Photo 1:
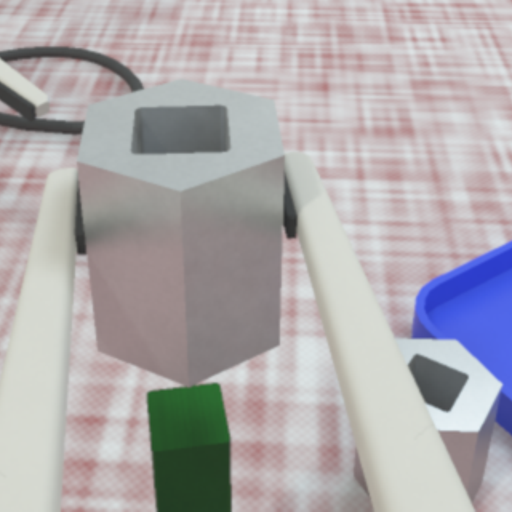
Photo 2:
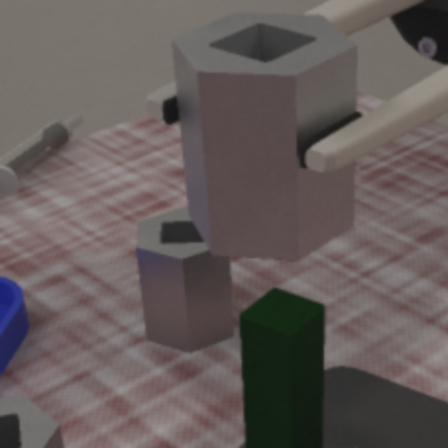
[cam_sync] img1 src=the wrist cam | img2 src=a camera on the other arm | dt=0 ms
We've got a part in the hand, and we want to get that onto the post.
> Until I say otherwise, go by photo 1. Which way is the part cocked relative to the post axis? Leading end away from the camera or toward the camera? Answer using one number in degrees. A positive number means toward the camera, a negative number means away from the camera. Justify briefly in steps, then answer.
Leading end at [188, 314]
30 mm back along its center line: [181, 146]
If it were straight, that would be at [180, 148]
The difference has a component of 2.2 px away from the camera
At about 3.83 px/mm, that's 2.2 / 3.83 = 0.6 mm
Its rear end leans asin(0.6 / 30) = 1° that way, so its leading end points toward the camera
Answer: 1

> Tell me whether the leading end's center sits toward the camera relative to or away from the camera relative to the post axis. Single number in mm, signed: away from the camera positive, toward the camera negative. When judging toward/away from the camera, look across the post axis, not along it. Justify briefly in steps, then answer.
Photo 1: leading end at [188, 314], post at [187, 415]
Photo 2: leading end at [270, 221], post at [282, 310]
Let g be the gap along the axis, d the offset away from photo 1's camera, and s the offset to the right in photo 1
s ≈ 1.0 mm
In photo 1 it looks 14.8 mm out along the axis: 0.66 g + 0.75 d = 14.8
In photo 2 it looks 16.3 mm out along the axis: 0.83 g - 0.43 d + 0.35 s = 16.3
Solving: g = 20.2 mm, d = 1.9 mm
Answer: 1.9

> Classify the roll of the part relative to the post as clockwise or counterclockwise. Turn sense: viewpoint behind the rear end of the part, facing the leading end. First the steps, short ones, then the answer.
Across its leading end, its midline runs from [102, 317] to [275, 311]
Matched to the post, that would run from [101, 323] to [273, 305]
So it's rolled about 7° clockwise
Answer: Clockwise
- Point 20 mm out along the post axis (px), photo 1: [182, 323]
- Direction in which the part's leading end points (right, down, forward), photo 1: [0.02, 0.87, 0.49]
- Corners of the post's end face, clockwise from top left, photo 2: [237, 315], [273, 286], [327, 305], [291, 336]
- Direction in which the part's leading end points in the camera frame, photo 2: [0.04, 0.76, 0.65]
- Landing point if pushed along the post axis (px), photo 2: [272, 313]
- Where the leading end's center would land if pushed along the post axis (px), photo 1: [192, 405]
